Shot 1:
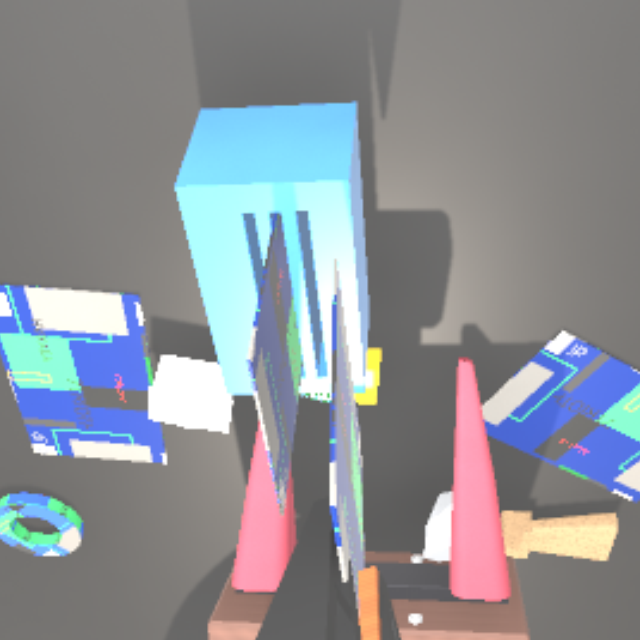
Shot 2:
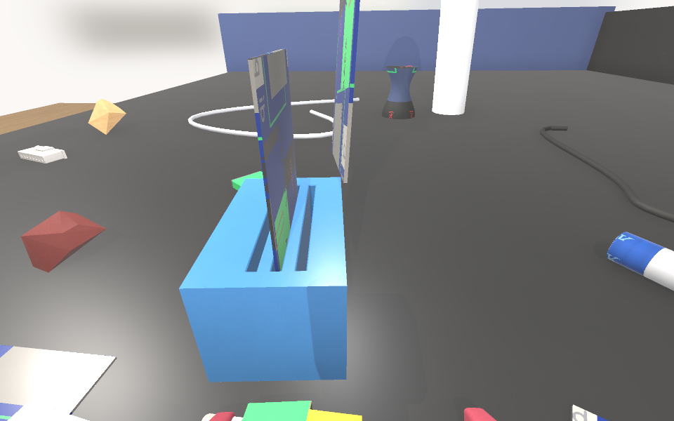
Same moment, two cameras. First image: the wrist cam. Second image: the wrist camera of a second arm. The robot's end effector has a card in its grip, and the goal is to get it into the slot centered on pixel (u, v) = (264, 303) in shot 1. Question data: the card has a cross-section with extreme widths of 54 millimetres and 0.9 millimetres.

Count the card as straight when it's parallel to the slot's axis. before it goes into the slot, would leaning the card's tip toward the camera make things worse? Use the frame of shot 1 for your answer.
no
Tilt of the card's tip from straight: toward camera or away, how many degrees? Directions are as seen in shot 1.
Away, 11.2°
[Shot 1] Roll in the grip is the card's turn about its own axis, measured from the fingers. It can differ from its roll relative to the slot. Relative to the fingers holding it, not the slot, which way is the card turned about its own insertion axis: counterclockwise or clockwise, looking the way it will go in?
Clockwise
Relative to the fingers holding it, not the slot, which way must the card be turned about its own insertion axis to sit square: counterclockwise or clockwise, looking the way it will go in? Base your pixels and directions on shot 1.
Counterclockwise
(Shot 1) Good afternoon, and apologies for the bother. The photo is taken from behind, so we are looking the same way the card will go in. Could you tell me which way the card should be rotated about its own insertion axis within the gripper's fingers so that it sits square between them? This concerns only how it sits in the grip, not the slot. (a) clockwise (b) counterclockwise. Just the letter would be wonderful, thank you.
b
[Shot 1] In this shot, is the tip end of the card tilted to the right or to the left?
It's tilted to the left.
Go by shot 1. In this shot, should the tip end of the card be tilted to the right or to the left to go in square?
It should be tilted to the right.
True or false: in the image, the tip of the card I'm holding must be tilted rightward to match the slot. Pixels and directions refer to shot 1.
True
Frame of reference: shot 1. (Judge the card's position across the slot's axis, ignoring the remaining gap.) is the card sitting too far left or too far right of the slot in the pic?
too far right
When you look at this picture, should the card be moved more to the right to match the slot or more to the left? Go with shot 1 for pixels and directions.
left
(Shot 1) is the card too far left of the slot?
no
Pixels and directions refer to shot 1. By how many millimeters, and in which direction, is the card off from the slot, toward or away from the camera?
4 mm toward the camera
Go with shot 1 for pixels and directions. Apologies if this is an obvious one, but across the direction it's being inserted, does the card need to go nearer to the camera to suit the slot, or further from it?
further
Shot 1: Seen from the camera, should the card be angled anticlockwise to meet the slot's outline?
No
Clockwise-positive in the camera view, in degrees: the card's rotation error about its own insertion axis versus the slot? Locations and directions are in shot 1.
-2.8°
